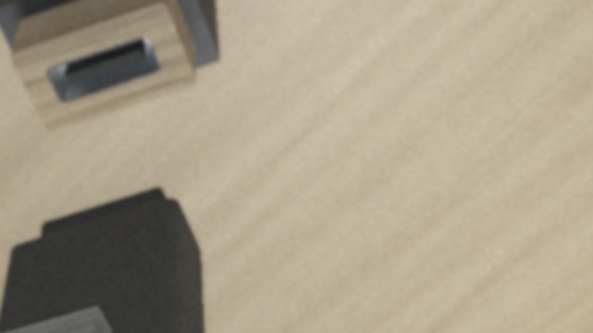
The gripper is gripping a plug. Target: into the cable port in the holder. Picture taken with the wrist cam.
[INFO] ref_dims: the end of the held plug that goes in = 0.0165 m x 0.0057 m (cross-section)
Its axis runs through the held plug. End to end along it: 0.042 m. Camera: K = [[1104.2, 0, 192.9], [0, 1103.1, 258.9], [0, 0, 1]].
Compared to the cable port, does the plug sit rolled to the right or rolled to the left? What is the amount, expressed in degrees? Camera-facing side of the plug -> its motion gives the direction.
0.0°
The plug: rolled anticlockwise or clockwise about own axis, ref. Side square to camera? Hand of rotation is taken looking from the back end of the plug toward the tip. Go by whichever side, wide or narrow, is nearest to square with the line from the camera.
anticlockwise
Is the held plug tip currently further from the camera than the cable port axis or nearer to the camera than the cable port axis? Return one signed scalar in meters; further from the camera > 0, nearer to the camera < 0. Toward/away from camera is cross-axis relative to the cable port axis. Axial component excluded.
-0.0008
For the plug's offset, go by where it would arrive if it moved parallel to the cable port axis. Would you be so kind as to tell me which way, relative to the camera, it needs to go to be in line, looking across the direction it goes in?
Away from the camera
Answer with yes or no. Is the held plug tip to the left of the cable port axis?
no
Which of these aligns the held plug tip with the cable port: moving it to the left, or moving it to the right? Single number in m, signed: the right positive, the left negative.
-0.0026
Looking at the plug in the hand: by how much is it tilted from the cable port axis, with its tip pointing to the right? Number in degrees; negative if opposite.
-0.4
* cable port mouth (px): x=104, y=70
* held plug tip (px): x=108, y=220
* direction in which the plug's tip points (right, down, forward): [-0.02, -0.61, 0.79]
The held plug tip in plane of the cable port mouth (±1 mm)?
no
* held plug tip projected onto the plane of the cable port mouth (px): x=121, y=67
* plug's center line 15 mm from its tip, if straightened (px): x=102, y=295
